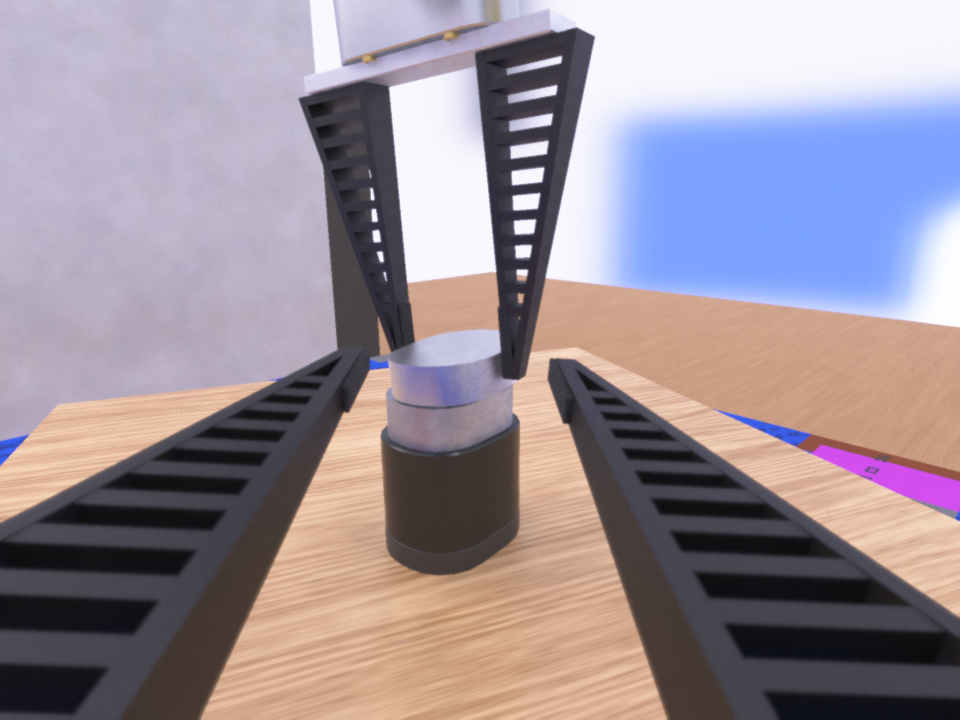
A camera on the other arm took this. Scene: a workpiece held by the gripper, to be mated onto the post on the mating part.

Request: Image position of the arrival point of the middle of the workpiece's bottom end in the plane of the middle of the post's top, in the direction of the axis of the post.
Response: [461, 388]
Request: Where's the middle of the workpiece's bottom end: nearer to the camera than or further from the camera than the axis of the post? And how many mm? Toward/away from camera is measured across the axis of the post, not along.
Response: nearer, 3 mm
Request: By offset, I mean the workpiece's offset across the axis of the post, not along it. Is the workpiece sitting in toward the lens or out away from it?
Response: in
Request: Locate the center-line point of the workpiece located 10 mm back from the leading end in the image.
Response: [458, 357]
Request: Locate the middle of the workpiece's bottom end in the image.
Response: [460, 382]
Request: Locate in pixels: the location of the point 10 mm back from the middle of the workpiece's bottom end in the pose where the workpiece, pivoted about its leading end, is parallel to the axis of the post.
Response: [460, 357]
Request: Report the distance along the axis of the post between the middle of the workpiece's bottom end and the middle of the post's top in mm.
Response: 3 mm
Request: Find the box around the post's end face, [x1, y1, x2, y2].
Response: [385, 368, 512, 409]
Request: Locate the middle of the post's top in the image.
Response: [450, 386]
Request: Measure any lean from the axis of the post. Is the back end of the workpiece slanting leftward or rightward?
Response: It slants leftward.
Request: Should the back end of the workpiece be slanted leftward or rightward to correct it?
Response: It should be slanted rightward.
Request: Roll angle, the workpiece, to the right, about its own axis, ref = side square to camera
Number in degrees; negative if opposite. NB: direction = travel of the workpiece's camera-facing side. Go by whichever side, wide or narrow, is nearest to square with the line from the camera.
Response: -34
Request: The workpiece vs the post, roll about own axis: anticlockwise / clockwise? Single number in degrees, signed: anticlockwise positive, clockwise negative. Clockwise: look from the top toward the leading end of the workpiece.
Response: 9
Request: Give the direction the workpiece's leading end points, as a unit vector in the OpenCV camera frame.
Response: [0.08, 0.96, 0.25]
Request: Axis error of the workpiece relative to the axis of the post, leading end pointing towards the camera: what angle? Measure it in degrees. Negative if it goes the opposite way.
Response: 1
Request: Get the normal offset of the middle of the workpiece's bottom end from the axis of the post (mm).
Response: 5 mm
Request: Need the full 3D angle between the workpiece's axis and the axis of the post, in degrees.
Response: 4°
